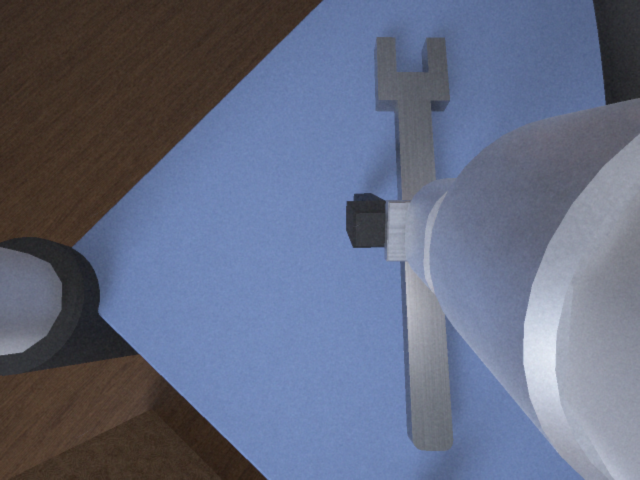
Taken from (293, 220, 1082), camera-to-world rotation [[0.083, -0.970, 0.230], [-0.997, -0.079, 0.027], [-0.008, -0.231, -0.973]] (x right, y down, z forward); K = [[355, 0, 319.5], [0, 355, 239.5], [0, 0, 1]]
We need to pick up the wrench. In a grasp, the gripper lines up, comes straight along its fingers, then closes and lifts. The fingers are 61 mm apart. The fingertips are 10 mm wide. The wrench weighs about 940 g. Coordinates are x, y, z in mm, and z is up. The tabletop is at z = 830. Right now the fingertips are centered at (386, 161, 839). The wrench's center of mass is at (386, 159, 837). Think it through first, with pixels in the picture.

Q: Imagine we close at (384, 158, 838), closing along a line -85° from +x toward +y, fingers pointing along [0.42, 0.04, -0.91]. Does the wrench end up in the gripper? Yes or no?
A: Open fingertips: (376, 203) and (460, 202)
Their height above the table: 8 mm
Way in: clear.
The fingers overlap it by 10 mm from their tips.
Width at the pads: 24 mm
Once gripped, the pads press on it head-on.
Weight: about 940 g
Center of mass: (416, 200)
The pads can hold that.
Answer: Yes
